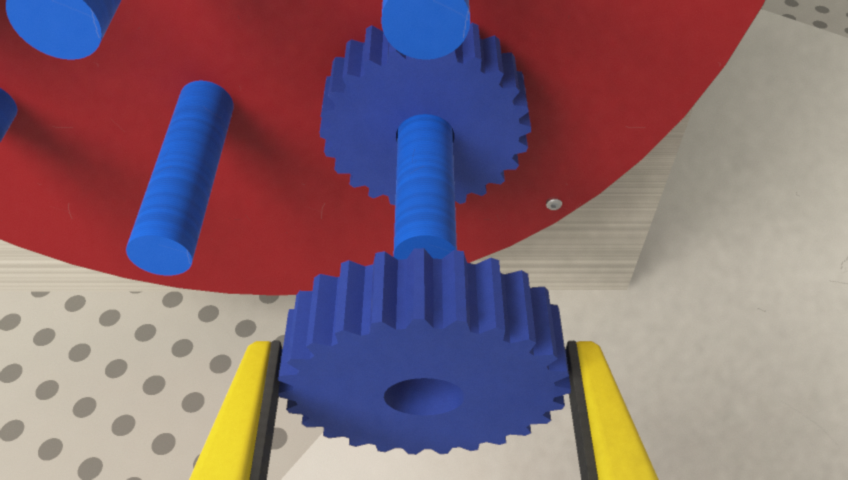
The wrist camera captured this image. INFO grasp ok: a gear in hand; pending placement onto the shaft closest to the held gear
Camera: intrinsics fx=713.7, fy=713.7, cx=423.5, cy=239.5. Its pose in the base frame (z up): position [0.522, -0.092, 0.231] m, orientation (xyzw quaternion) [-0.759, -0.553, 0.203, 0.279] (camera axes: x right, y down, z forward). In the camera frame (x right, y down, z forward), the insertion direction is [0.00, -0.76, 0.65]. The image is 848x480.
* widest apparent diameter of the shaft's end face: 63 px
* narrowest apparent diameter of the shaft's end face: 40 px
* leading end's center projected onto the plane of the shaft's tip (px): (424, 248)

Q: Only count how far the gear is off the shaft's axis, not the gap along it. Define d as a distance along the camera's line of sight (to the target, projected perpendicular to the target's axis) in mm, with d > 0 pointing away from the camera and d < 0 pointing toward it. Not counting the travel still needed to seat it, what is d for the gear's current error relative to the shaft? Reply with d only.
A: -2

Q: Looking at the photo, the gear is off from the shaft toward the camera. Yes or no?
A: Yes

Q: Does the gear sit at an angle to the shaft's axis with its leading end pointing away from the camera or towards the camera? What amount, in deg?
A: towards, 1°

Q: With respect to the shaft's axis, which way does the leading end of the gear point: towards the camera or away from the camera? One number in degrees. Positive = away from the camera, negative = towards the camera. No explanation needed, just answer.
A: -1
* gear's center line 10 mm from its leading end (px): (424, 382)

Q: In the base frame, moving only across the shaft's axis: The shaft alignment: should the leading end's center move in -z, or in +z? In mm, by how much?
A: -z, 2 mm
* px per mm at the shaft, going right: 5.0

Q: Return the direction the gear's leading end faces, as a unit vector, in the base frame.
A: [-0.95, 0.31, 0.02]
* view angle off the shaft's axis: 51°
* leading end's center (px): (424, 332)

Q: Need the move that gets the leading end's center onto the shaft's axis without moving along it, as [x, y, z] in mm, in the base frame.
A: [0.1, 0.2, -2.4]
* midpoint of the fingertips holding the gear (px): (424, 347)
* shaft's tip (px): (425, 256)
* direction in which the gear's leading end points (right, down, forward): [0.00, -0.78, 0.63]
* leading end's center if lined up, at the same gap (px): (425, 339)
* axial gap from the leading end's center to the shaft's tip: 20 mm
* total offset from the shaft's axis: 2 mm
